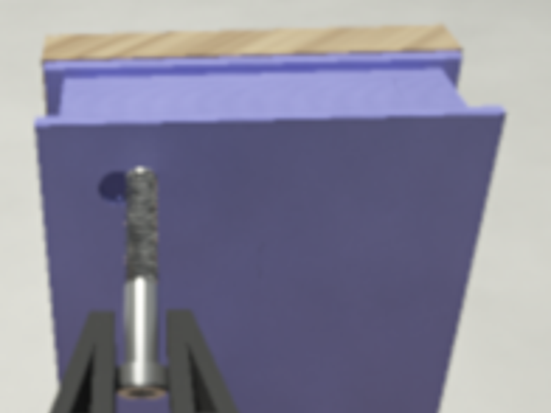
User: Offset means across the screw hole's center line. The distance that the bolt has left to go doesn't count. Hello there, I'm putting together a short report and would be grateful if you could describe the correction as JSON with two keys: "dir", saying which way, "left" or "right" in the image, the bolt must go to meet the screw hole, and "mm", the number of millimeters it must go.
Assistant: {"dir": "left", "mm": 3.7}
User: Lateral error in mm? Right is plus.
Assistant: 3.7 mm
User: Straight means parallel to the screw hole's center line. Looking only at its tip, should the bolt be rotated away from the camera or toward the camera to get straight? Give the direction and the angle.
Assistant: Away from the camera, 33°
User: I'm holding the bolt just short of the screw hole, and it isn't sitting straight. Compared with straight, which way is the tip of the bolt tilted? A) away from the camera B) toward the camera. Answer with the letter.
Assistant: B
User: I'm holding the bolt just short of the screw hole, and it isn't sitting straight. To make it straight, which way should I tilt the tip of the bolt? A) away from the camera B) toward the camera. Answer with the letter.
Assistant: A
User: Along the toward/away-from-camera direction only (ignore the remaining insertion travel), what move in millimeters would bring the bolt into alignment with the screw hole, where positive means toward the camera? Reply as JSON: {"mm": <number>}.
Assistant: {"mm": -4.4}
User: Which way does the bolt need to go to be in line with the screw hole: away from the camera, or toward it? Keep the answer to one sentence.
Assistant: It needs to go away from the camera.
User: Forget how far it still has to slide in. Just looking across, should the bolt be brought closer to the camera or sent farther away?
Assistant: farther away
